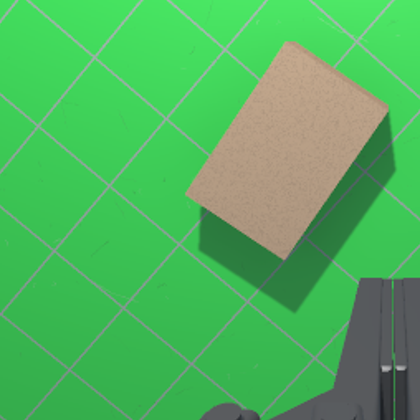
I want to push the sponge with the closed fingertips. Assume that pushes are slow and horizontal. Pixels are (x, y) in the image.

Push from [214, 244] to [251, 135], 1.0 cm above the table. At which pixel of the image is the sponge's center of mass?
[289, 148]

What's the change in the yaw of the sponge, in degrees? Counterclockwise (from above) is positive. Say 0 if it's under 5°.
-27
